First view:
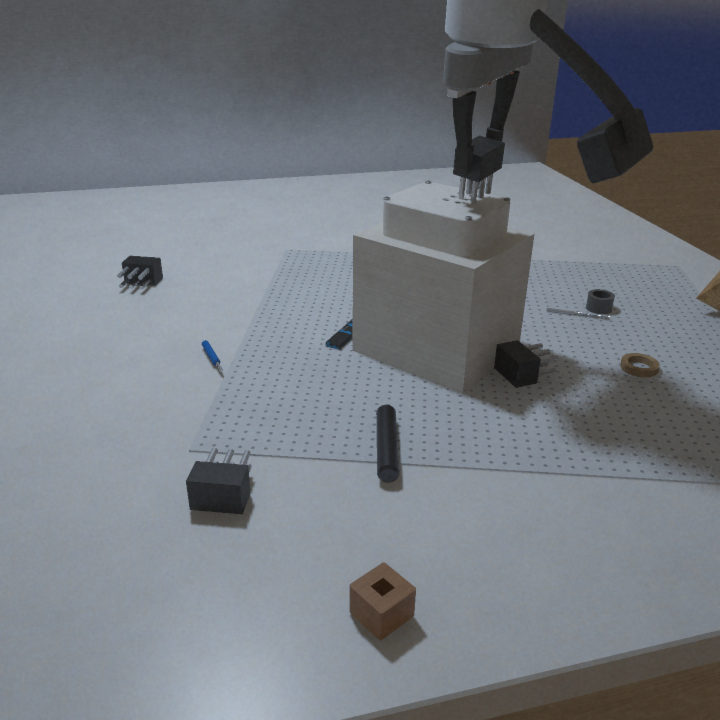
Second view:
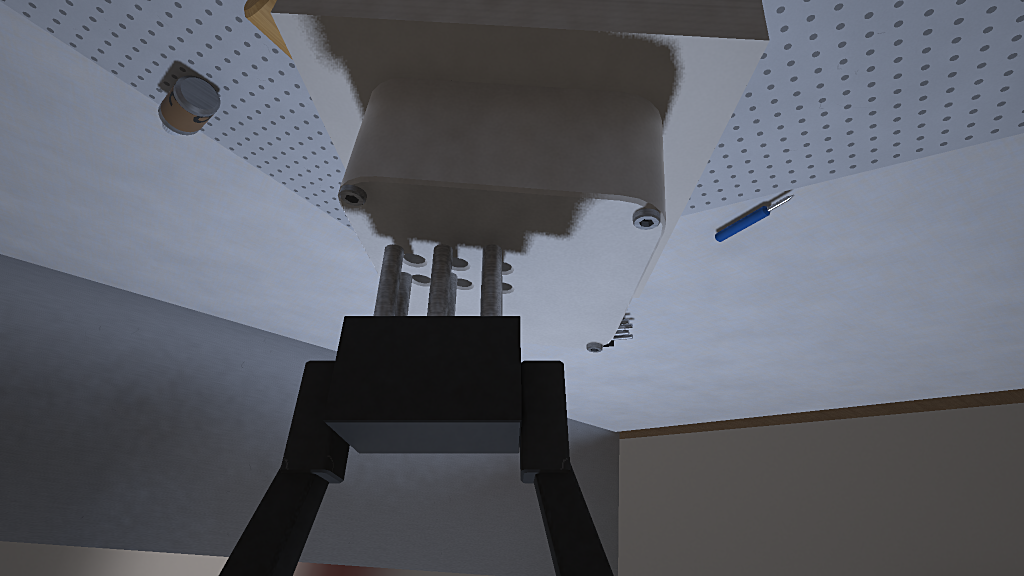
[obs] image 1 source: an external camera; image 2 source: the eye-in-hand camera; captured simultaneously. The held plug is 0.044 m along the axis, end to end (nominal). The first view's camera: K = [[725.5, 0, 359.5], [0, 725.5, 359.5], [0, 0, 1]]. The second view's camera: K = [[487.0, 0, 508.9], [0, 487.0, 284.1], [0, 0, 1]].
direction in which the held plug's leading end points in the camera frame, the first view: [-0.01, 0.79, 0.62]
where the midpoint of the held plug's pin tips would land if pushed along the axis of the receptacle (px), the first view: (474, 200)
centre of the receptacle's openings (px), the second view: (459, 274)
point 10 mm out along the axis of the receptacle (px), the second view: (453, 306)
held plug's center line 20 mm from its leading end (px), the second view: (440, 334)
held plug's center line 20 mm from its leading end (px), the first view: (477, 173)
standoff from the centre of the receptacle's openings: 4 mm
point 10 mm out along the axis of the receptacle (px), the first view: (460, 186)
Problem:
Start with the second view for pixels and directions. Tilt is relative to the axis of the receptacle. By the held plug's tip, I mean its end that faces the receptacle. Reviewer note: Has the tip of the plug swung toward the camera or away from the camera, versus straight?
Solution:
The tip has swung 6° away from the camera.
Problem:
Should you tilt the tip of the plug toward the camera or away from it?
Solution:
toward
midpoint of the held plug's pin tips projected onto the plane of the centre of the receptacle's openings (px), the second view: (448, 249)
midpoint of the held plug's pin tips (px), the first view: (474, 195)
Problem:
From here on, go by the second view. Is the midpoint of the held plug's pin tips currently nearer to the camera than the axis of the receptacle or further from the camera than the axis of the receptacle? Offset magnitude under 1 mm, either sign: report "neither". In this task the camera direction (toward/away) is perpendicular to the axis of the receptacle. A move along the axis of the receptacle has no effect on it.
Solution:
nearer
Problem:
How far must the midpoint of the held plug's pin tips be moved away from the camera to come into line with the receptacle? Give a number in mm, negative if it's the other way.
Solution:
13
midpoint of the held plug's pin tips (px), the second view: (446, 263)
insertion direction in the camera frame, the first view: [-0.01, 0.87, 0.50]
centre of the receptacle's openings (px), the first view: (459, 197)
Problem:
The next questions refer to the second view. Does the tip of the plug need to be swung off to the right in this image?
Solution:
Yes.
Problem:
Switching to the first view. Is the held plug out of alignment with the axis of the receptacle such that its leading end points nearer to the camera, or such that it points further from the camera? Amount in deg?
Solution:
8° further
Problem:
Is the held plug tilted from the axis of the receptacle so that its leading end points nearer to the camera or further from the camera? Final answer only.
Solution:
further
